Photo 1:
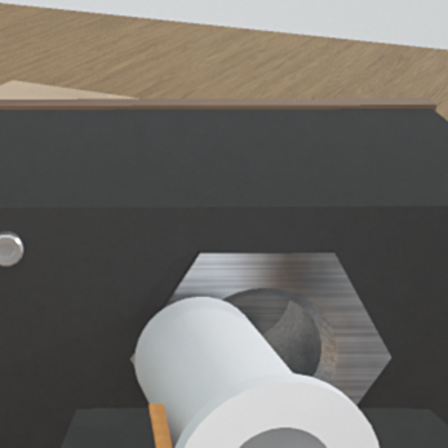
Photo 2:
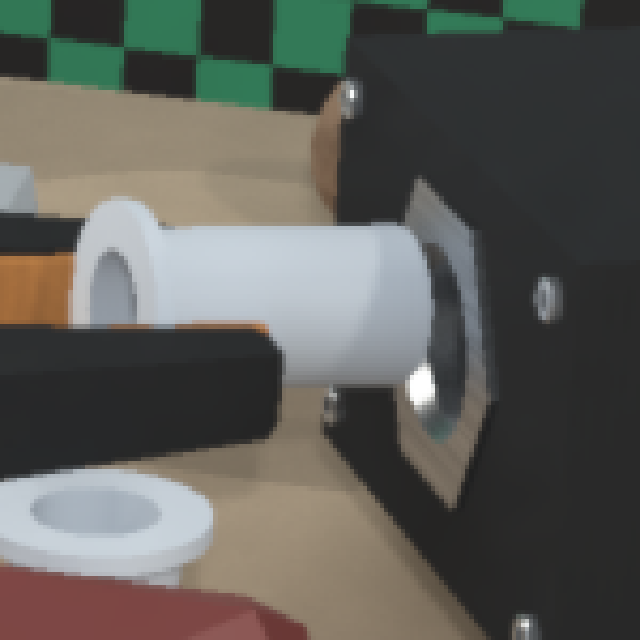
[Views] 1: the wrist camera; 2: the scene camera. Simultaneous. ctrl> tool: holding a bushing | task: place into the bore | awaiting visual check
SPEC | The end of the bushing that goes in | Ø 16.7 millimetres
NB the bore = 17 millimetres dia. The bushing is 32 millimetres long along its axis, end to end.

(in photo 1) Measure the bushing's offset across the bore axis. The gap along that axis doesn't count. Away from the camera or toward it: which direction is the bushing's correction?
Away from the camera.
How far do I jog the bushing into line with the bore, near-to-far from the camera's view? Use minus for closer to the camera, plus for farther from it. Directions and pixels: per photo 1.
+3.9 mm
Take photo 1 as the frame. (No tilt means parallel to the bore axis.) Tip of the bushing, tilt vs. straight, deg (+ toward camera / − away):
-2°
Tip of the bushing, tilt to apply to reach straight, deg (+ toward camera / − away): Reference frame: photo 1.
2°
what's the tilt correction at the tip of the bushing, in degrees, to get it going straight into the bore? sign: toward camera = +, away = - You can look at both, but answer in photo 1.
+2°
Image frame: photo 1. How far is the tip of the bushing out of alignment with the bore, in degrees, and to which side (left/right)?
9 degrees, left
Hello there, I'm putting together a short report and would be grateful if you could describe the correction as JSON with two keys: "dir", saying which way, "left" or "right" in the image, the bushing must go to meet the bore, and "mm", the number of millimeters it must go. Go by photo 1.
{"dir": "right", "mm": 8.0}
